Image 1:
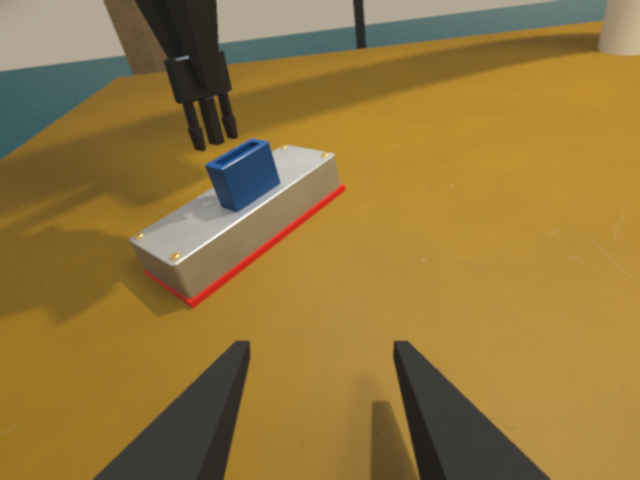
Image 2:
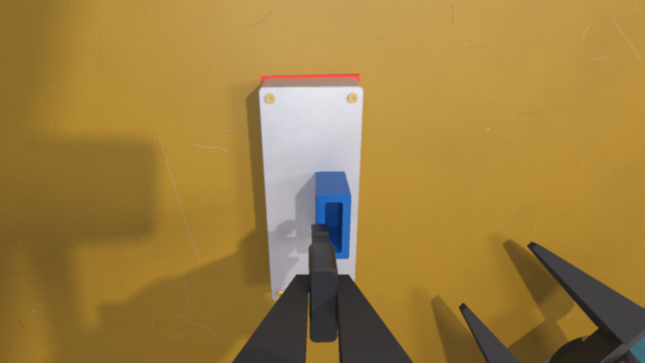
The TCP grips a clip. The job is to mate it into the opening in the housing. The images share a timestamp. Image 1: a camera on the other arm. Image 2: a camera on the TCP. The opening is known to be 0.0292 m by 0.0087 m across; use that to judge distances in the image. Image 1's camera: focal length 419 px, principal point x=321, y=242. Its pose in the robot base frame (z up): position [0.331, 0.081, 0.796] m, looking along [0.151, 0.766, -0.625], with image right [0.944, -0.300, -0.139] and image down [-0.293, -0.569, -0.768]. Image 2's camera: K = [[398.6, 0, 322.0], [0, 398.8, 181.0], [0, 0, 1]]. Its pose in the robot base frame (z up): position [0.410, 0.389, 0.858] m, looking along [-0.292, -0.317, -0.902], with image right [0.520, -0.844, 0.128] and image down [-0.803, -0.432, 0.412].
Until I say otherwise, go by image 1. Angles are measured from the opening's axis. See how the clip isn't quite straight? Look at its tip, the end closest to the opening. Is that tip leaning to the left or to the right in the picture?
Left

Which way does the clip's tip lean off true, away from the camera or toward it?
Toward

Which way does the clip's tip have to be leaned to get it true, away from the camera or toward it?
Away

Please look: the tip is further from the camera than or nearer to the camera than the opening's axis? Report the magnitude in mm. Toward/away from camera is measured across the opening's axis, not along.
further, 3.1 mm

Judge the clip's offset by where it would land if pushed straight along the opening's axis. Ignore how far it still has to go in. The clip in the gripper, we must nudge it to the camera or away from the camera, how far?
To the camera, 3.1 mm.
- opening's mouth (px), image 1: x=237, y=152
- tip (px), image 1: x=217, y=143
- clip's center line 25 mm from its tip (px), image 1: x=205, y=98
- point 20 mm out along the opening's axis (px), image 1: x=225, y=119
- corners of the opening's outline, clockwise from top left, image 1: x=213, y=162, x=251, y=141, x=260, y=143, x=222, y=165
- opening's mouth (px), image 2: x=333, y=228
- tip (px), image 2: x=319, y=248
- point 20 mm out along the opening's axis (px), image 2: x=336, y=251
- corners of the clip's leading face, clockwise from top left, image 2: x=311, y=224, x=327, y=223, x=327, y=271, x=311, y=271
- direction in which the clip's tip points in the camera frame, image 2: [-0.04, -0.30, 0.95]
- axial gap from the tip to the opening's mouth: 7.5 mm
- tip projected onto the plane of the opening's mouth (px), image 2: x=318, y=239
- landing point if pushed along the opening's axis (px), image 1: x=221, y=155
